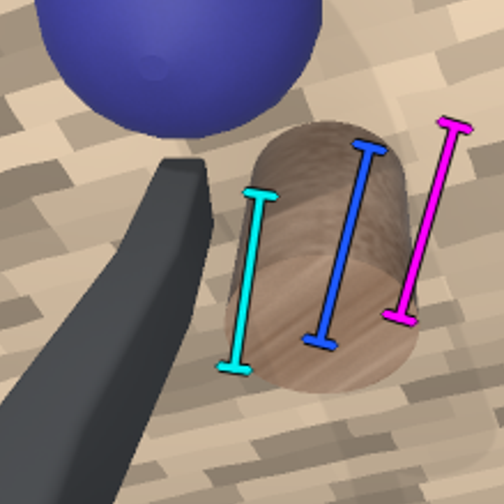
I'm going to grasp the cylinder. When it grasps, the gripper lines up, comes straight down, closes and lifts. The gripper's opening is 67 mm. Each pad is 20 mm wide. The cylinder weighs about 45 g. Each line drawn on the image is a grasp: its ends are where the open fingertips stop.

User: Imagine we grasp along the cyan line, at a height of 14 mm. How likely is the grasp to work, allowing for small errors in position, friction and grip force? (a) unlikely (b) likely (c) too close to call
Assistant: a
